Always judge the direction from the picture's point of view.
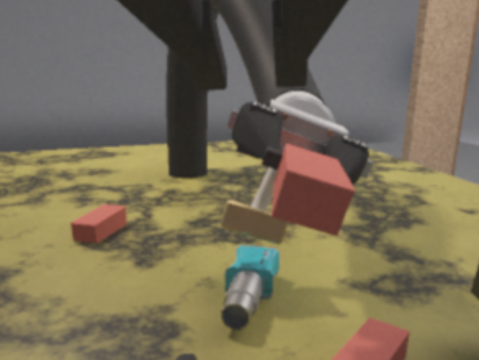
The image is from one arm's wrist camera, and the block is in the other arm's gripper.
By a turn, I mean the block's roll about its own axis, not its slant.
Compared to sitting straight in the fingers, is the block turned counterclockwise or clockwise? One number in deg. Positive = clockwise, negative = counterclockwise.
-3
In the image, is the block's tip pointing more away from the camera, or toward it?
toward
